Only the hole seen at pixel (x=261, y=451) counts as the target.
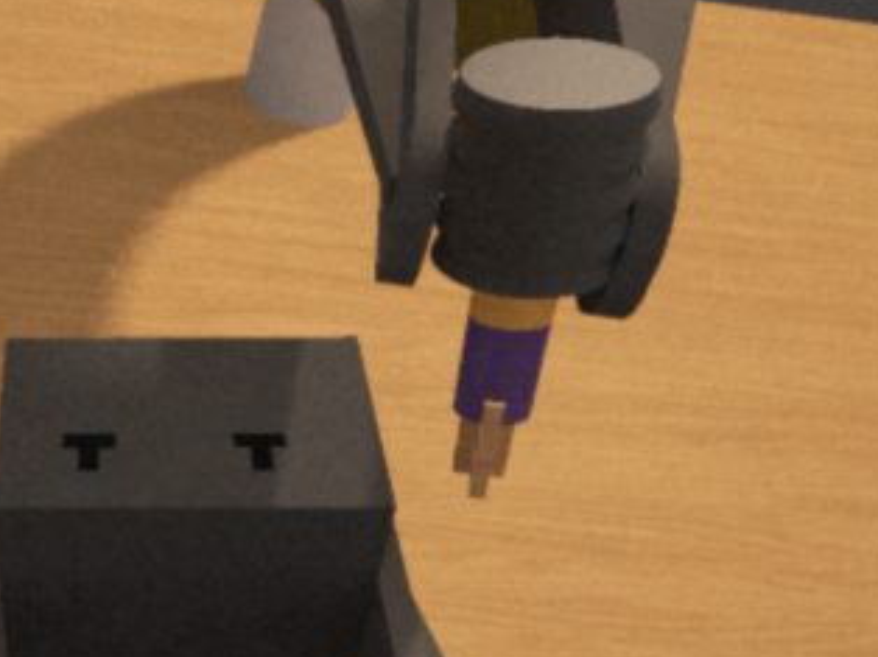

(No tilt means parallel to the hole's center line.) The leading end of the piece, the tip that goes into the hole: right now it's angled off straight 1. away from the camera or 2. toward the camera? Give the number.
1

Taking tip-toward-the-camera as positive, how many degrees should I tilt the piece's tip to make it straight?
2 degrees

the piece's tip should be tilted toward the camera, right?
yes

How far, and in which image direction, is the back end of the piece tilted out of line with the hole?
5° to the left

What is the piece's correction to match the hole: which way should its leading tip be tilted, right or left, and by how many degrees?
Left, 5 degrees

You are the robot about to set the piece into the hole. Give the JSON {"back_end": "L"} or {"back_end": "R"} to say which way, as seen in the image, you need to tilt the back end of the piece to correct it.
{"back_end": "R"}

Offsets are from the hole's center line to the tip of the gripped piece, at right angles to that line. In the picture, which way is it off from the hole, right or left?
right

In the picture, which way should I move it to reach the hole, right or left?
left

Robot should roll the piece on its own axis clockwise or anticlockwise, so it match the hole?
anticlockwise

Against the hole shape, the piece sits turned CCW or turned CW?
CW

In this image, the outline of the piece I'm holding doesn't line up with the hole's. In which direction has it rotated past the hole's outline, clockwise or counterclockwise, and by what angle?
Clockwise, 14°.
